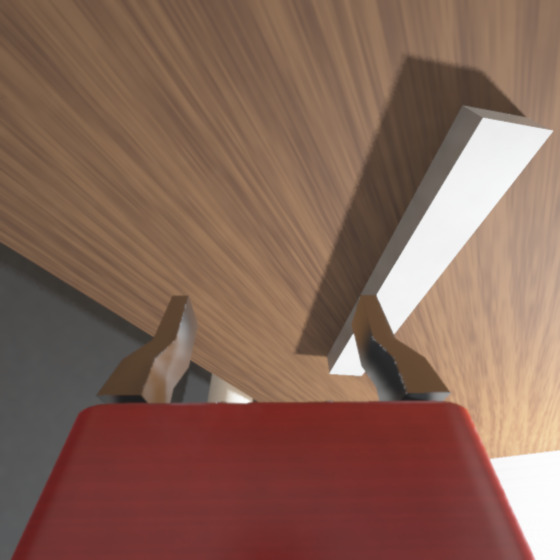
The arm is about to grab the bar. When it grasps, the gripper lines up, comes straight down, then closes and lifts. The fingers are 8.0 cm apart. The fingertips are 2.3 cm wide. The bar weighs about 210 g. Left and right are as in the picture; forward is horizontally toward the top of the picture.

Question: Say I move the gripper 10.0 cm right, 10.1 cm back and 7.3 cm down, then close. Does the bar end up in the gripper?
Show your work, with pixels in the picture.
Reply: Open fingertips: (341, 315) and (426, 315)
Their height above the table: 1.4 cm
Way in: clear.
The fingers overlap it by 0.7 cm from their tips.
Width at the pads: 4.1 cm
Once gripped, the pads press on it about 5° from head-on.
Weight: about 210 g
Center of mass: (393, 290), 3.1 cm horizontally from the middle of where it's gripped
The pads can hold that.
Answer: Yes.

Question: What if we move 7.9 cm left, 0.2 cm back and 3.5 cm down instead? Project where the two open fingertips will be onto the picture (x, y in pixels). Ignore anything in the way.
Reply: (70, 266) and (208, 266)

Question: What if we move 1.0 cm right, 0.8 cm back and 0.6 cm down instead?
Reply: (217, 310) and (368, 310)
